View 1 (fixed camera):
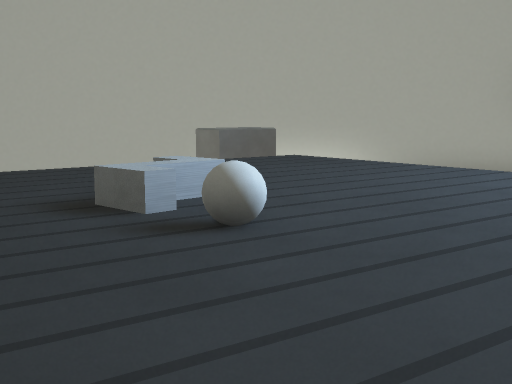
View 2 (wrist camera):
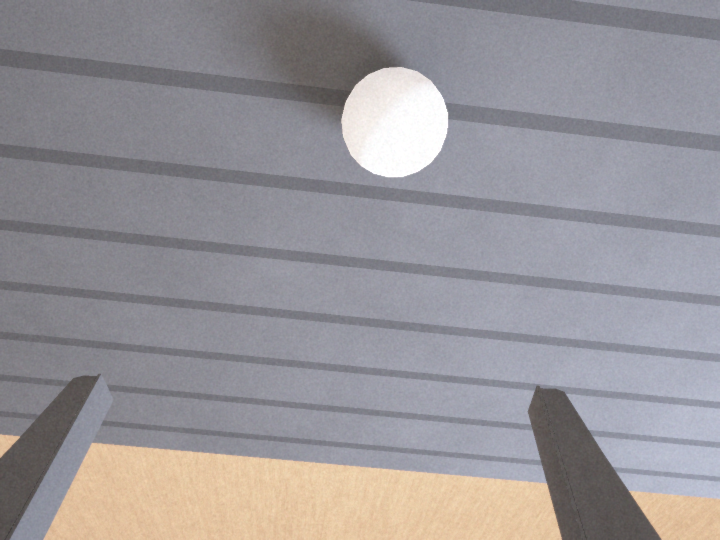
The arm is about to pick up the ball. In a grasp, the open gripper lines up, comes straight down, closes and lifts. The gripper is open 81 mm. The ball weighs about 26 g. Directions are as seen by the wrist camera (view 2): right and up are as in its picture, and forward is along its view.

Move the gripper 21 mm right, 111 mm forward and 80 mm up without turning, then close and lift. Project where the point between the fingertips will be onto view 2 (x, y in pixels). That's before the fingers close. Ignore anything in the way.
[390, 131]

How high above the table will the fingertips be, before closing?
26 mm

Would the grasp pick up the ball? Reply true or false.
true

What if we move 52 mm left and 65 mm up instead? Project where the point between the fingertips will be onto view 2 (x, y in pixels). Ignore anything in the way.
[42, 51]

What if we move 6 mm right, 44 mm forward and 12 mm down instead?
[351, 398]
